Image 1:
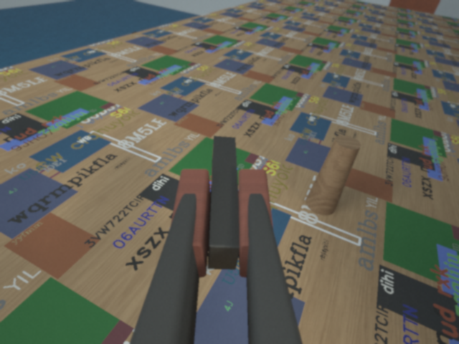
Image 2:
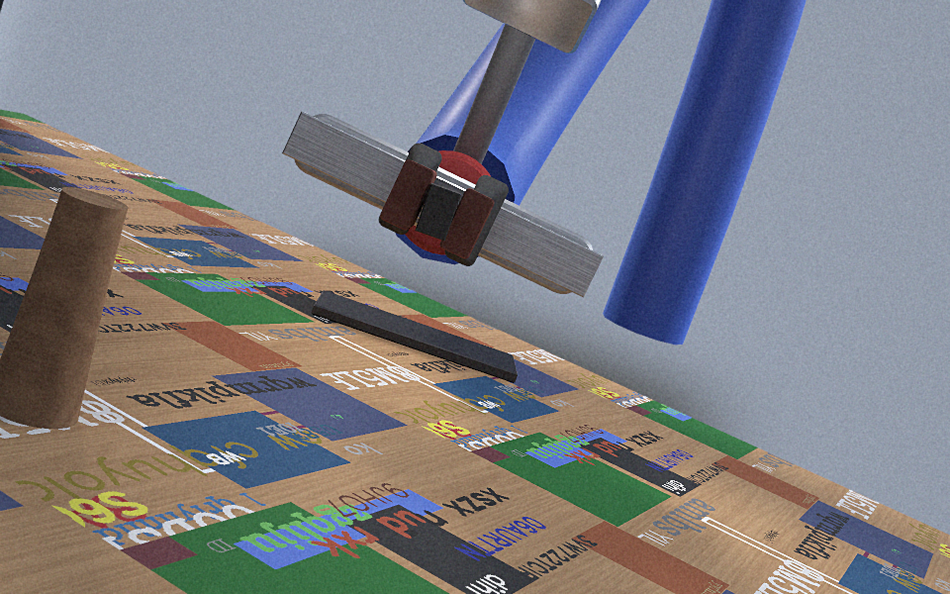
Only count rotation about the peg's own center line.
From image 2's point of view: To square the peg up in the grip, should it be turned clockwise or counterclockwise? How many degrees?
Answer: 6° clockwise
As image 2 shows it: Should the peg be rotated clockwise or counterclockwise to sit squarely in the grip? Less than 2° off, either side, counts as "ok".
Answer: Clockwise
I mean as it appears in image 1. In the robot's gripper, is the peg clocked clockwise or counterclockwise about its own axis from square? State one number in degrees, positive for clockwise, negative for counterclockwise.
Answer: 6
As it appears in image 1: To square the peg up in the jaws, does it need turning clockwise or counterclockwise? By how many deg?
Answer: 6° counterclockwise
